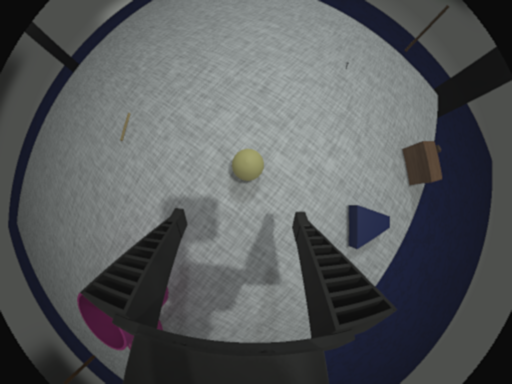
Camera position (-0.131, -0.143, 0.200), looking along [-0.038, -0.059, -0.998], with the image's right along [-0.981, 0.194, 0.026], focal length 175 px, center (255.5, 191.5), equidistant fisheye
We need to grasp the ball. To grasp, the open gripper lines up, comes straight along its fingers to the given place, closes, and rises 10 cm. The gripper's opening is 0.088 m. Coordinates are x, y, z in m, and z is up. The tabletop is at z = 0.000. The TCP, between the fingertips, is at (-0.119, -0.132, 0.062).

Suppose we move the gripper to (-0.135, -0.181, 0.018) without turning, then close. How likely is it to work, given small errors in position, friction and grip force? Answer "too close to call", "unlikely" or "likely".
likely
